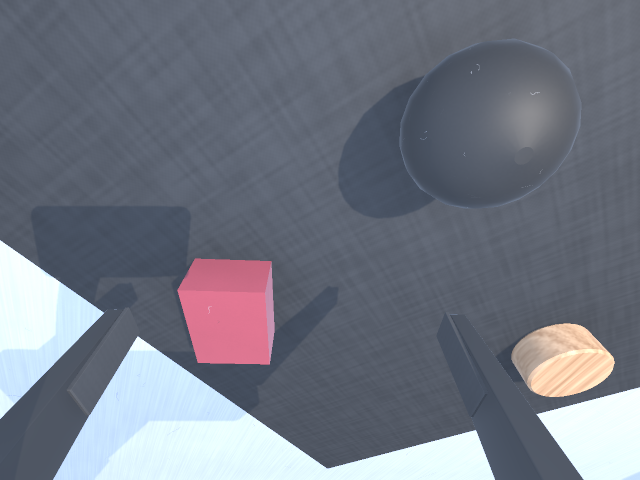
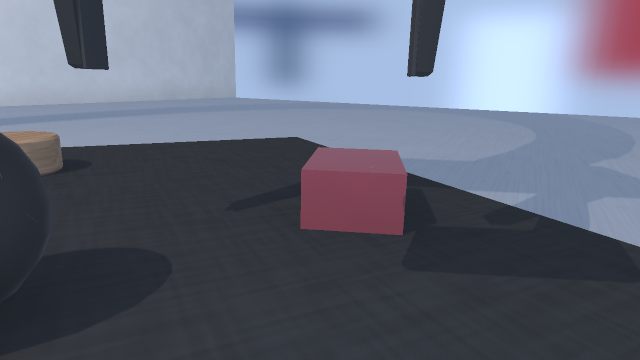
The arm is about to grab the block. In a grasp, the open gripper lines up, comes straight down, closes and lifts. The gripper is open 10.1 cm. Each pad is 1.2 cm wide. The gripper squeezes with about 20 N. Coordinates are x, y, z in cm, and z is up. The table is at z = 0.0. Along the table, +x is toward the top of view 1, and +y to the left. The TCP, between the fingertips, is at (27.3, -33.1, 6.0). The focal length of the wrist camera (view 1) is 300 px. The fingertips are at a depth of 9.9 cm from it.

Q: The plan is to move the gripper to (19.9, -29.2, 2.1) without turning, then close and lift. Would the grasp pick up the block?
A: Yes.

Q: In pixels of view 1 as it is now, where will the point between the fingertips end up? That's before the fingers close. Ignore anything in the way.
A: (234, 357)

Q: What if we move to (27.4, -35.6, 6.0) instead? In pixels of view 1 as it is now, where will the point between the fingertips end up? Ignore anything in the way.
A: (364, 318)

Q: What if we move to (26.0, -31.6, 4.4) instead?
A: (256, 314)

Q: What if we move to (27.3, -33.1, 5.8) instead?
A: (290, 318)

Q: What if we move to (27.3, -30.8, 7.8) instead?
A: (202, 372)

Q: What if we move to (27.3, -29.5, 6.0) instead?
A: (182, 322)

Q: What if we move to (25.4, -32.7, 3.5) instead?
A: (287, 308)

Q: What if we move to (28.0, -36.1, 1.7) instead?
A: (363, 234)

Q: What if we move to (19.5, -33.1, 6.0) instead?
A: (299, 434)
